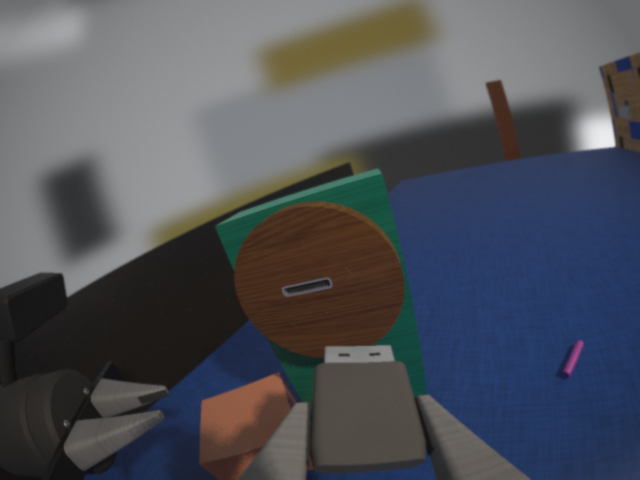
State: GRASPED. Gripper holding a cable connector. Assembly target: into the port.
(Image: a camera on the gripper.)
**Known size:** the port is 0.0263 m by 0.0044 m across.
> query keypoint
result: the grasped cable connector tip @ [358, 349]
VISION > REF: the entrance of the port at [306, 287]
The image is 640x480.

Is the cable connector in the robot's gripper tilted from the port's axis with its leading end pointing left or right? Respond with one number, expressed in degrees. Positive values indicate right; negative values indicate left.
-7.5

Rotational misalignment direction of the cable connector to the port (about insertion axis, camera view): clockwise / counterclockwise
clockwise

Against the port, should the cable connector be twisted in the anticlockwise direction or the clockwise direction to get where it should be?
anticlockwise
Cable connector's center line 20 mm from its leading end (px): [362, 389]
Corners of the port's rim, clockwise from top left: [282, 288], [328, 278], [331, 286], [285, 295]
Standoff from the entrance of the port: 4.33 cm
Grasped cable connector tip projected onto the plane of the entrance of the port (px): [361, 293]
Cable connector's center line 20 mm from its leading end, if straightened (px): [355, 388]
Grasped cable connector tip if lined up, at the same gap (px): [284, 339]
